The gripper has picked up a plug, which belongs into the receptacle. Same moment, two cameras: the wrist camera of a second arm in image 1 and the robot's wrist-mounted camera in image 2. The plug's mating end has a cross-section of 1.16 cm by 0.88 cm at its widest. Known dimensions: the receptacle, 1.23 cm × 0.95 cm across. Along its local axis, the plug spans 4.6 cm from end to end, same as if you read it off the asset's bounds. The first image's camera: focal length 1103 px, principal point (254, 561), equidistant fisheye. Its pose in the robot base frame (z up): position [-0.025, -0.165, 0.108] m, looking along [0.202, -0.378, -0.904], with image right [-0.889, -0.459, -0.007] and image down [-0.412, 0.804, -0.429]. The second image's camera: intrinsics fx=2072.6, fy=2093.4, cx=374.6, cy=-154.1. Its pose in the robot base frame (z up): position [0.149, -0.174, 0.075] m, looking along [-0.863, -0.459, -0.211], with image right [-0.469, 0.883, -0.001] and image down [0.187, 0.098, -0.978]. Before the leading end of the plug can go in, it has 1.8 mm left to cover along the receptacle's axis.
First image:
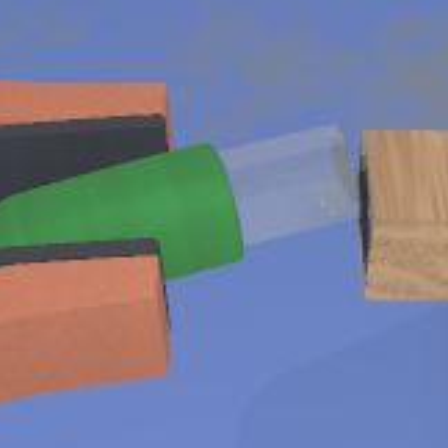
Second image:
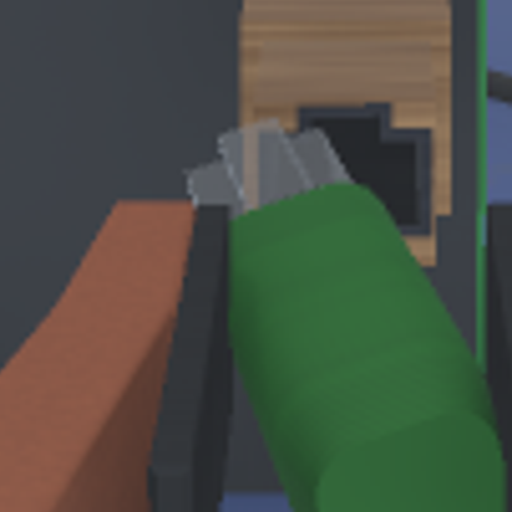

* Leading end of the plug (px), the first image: (345, 171)
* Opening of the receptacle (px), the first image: (363, 214)
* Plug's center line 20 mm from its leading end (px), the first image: (187, 210)
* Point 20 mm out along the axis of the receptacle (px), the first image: (196, 217)
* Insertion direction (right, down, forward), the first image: [1.00, -0.02, 0.00]
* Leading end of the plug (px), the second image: (262, 183)
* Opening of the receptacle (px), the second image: (345, 184)
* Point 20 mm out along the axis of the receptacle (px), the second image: (344, 285)
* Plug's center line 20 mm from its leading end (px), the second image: (318, 299)
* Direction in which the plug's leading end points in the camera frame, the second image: [-0.26, -0.27, 0.93]
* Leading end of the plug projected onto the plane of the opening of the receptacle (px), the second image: (263, 175)
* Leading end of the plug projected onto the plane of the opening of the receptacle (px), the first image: (359, 171)

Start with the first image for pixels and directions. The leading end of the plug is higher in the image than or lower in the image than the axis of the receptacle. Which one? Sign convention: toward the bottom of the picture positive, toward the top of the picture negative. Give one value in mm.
-5.4

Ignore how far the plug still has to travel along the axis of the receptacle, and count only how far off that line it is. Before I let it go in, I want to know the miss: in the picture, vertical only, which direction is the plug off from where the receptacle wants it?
Up

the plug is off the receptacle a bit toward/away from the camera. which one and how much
away, 4.3 mm

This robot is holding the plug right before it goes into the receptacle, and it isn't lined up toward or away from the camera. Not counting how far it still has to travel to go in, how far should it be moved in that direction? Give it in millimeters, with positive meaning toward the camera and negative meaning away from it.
+4.3 mm

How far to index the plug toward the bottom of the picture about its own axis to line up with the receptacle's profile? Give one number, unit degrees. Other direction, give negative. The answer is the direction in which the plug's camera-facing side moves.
14

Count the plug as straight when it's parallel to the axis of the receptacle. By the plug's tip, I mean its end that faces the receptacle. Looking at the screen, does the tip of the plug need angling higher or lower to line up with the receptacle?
Lower

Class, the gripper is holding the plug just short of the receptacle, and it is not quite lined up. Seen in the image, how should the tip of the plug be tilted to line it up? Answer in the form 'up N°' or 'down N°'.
down 13°

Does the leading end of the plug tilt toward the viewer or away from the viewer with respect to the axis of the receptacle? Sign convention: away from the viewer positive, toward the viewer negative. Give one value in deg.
7

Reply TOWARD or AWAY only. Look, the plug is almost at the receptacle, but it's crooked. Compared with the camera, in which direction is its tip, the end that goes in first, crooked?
AWAY
